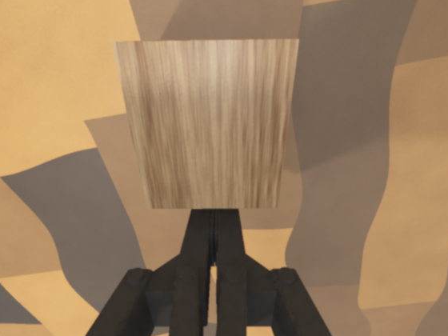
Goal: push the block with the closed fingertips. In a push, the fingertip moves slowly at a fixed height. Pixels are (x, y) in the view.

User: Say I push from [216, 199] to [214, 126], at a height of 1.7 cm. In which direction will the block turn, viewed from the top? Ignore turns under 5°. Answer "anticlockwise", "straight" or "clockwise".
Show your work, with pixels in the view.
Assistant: In the view, it goes mostly up.
The center of mass is at [212, 115]. Projected to the push's height, it's at [213, 109].
The push's line passes through the center of mass.
Pushing up, through the center of mass, slides it with almost no turn.
Answer: straight
